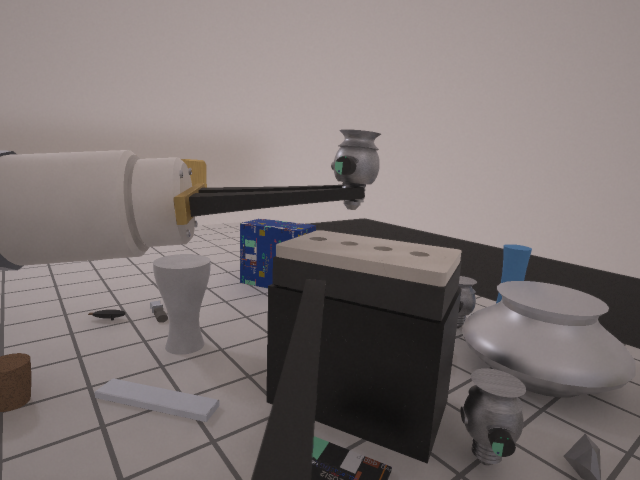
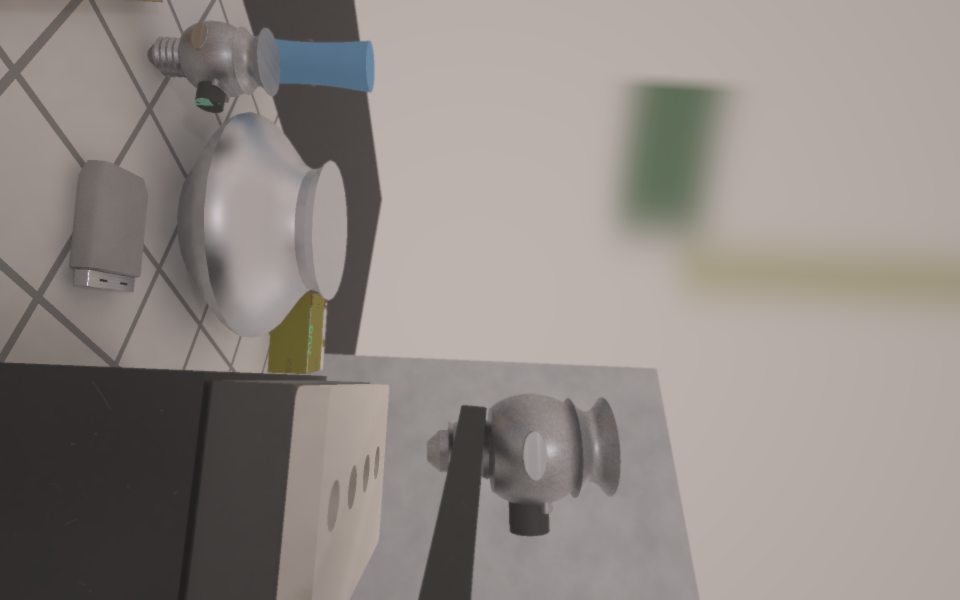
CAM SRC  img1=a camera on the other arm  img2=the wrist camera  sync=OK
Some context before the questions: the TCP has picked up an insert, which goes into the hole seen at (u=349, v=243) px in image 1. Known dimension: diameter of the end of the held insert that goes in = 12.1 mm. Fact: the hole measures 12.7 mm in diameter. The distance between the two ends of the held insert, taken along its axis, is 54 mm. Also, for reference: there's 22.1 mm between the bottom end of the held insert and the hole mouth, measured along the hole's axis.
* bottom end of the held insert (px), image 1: [351, 209]
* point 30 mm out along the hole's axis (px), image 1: [352, 200]
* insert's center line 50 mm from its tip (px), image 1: [359, 137]
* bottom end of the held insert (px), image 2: [427, 451]
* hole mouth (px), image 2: [352, 487]
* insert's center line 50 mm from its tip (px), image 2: [592, 446]
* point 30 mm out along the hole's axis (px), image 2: [451, 490]
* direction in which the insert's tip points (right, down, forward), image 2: [-1.00, 0.01, -0.07]
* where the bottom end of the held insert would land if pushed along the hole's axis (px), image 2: [352, 448]
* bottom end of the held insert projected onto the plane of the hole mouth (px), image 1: [349, 239]

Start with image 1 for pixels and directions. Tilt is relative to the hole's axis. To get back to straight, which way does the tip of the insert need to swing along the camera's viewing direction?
Away from the camera

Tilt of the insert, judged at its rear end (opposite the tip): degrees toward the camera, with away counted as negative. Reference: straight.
-3°

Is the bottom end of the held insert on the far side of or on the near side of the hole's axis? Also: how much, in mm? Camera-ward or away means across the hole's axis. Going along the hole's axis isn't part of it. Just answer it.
far side, 12.9 mm

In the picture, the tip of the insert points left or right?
left
